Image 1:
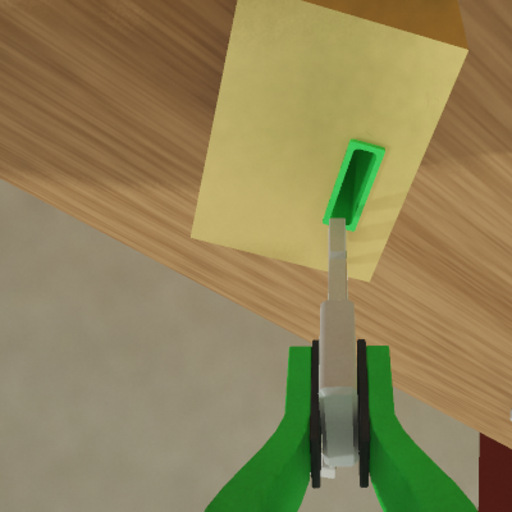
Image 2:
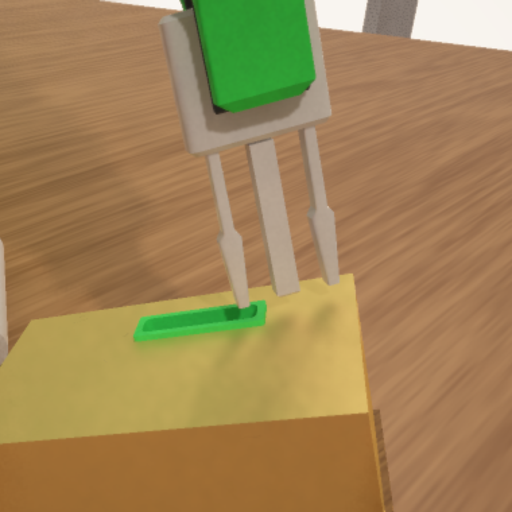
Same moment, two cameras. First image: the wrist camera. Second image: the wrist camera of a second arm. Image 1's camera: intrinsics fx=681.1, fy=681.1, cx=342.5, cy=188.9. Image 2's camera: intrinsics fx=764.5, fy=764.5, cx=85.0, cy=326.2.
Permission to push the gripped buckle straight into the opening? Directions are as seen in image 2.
Not yet. Tilt the gripped buckle's rear end 3.9 degrees to the near side, pivoting on its tip. Roll it 17.4 degrees clockwise, as seen from its rear end. Shift the gripped buckle 17.4 mm left and 1.5 mm to the far side. Then guide it straight in.
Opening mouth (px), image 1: (352, 188)
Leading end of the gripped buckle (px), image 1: (338, 247)
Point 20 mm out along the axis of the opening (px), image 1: (348, 241)
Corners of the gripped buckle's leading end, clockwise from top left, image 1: (328, 218), (345, 218), (347, 274), (331, 275)
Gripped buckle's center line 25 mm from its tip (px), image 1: (338, 320)
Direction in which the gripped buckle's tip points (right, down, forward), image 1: [-0.01, -0.60, 0.80]
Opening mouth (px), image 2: (198, 318)
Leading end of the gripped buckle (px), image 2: (286, 292)
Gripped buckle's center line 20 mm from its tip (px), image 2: (267, 191)
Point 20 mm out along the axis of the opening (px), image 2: (176, 224)
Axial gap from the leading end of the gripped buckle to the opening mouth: 2.2 mm
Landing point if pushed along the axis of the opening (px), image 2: (288, 302)
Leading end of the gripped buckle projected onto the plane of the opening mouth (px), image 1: (338, 241)
